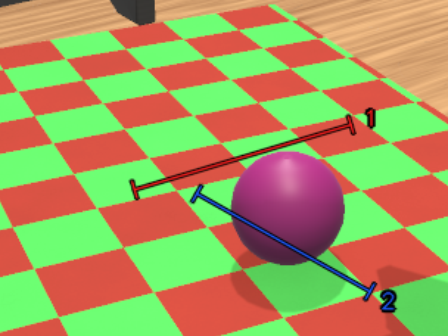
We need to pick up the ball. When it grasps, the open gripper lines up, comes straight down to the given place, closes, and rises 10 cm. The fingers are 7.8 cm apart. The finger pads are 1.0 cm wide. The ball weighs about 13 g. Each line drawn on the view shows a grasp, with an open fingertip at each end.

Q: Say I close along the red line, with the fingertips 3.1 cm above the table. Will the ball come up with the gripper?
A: No.
